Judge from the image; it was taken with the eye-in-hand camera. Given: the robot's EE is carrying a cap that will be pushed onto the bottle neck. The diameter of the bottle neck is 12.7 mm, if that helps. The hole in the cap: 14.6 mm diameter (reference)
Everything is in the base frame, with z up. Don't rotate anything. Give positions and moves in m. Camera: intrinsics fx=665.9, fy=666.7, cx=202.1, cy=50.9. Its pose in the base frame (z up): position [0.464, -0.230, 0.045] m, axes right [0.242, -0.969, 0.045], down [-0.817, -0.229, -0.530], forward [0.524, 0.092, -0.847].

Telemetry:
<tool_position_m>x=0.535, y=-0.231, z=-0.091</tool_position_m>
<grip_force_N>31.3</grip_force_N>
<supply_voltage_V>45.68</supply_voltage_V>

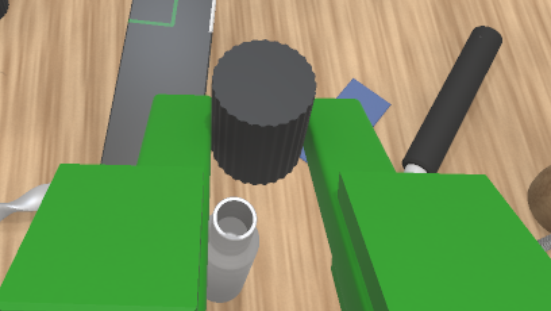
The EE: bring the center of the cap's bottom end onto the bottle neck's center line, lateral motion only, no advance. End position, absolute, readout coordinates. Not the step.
x=0.533, y=-0.231, z=-0.091
